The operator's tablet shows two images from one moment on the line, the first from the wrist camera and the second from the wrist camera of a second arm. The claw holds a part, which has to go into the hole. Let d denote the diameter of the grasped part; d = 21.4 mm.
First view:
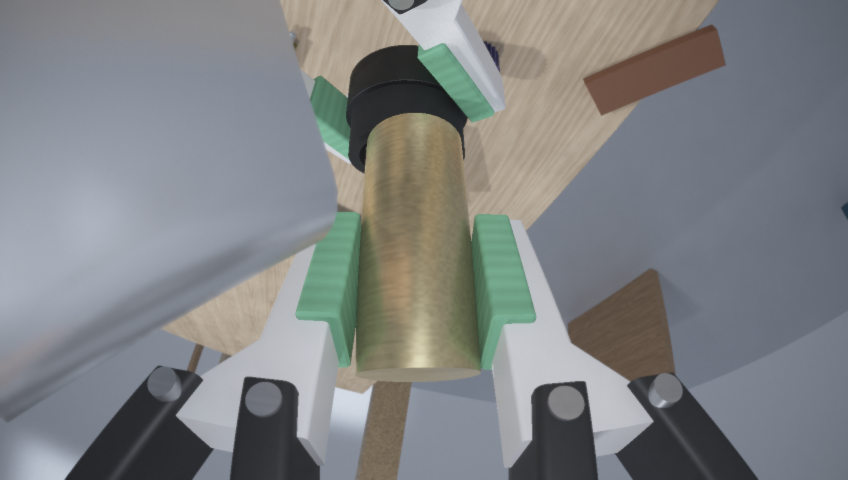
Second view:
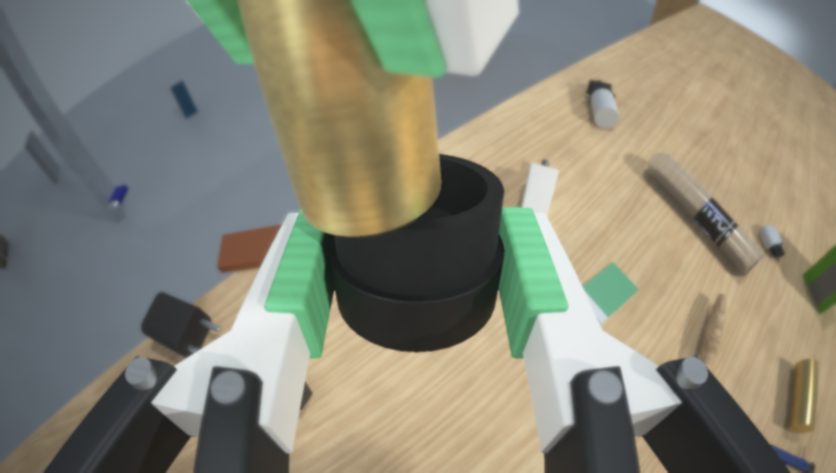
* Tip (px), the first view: [414, 146]
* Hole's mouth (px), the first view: [406, 157]
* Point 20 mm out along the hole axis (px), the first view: [406, 233]
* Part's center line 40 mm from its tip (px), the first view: [417, 321]
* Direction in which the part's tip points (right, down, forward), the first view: [-0.02, -0.89, 0.45]
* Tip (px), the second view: [369, 188]
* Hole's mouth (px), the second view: [416, 183]
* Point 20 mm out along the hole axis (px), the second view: [416, 63]
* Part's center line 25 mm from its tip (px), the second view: [335, 19]
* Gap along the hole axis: 2.5 mm
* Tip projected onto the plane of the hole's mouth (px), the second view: [370, 202]
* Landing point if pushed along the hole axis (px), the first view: [414, 137]
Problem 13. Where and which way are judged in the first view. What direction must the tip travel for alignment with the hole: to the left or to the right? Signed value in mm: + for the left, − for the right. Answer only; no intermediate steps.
1.8
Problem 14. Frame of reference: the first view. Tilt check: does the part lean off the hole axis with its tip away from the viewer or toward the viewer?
Away
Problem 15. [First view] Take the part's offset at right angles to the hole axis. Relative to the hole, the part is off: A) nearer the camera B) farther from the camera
A
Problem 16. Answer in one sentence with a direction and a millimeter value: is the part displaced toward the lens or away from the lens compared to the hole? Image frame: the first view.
It is displaced 9.7 mm toward the lens.
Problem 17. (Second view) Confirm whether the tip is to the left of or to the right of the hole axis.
Left
